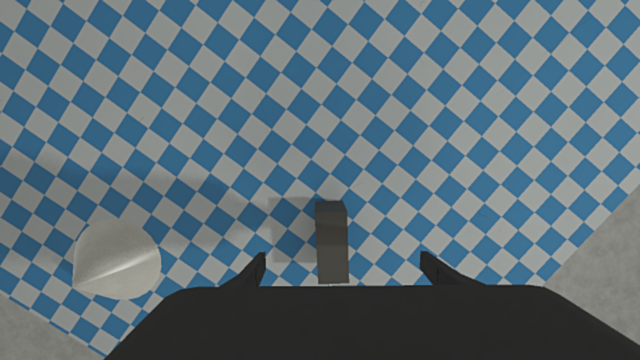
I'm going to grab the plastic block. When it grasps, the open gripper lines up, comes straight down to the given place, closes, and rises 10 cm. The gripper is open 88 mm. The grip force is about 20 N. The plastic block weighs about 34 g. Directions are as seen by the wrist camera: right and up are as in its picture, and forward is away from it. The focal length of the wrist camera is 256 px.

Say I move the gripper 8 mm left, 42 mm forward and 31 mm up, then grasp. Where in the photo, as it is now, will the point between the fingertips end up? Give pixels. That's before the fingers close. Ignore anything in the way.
(327, 199)

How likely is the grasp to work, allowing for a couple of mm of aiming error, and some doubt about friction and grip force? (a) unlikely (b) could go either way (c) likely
b
